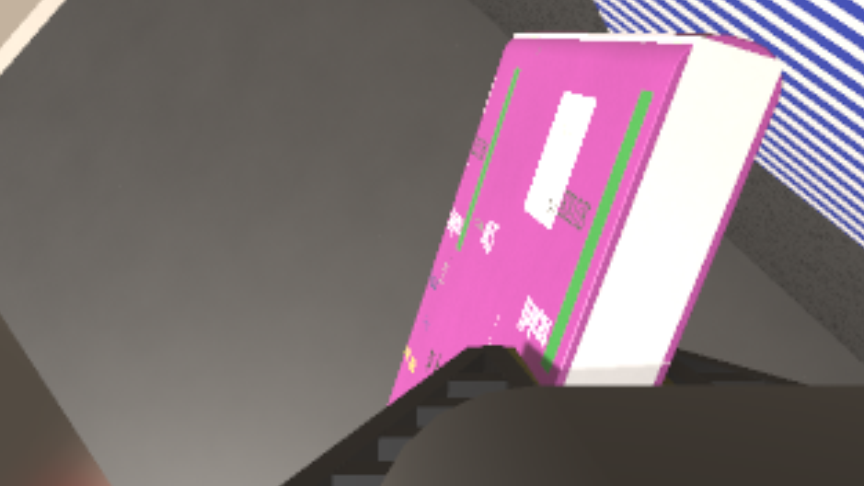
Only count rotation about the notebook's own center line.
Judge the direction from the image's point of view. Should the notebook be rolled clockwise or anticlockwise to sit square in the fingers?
Anticlockwise

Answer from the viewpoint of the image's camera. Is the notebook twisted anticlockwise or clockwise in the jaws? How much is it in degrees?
Clockwise, 16°

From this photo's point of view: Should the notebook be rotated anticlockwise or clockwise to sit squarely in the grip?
Anticlockwise
